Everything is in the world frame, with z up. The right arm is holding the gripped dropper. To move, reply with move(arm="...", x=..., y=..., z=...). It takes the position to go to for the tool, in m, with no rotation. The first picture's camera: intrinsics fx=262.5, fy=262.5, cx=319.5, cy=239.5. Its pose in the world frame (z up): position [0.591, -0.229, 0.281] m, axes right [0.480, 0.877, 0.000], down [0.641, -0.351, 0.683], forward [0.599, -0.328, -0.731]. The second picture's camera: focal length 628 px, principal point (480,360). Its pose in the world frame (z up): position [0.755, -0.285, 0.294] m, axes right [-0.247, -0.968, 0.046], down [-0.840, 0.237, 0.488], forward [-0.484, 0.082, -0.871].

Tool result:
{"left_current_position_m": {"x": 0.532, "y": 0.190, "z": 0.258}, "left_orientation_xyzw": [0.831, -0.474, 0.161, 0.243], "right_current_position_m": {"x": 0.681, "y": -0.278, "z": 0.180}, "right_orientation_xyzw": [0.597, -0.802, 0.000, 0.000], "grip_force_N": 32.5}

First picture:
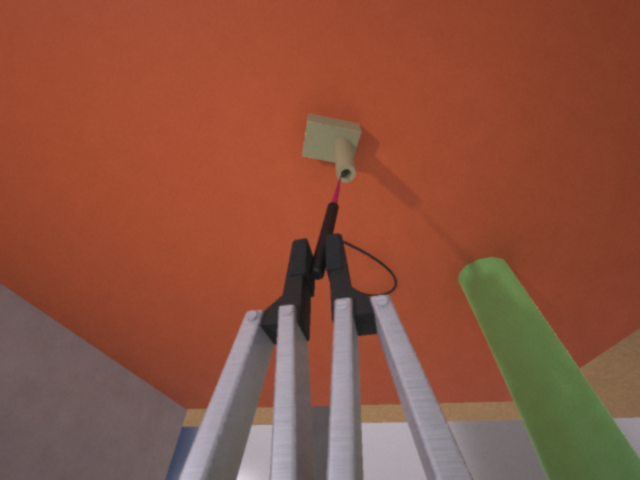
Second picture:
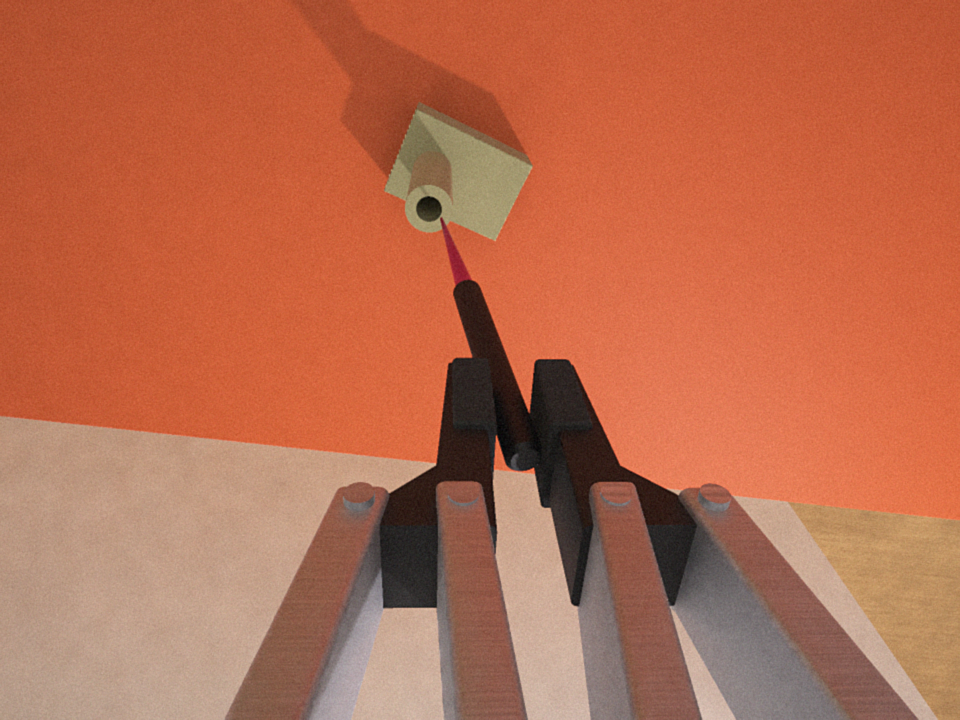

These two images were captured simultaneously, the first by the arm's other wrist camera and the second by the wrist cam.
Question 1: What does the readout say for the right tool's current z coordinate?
0.180 m
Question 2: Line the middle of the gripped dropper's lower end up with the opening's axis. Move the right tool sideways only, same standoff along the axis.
move(arm="right", x=0.684, y=-0.274, z=0.180)
